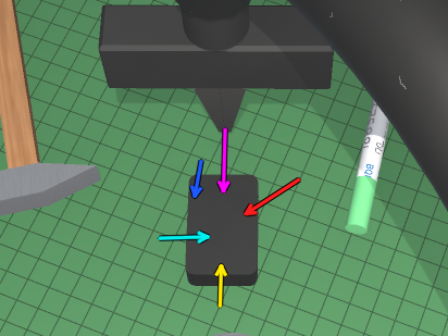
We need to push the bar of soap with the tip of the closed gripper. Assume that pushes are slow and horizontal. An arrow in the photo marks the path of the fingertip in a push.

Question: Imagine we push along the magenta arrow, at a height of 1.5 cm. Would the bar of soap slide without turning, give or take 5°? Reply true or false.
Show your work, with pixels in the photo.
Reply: The push goes from (225, 129) to (223, 191).
In the photo, it goes mostly down.
The center of mass is at (222, 229).
The push's line passes through the center of mass.
Pushing down, through the center of mass, slides it with almost no turn.
Answer: true
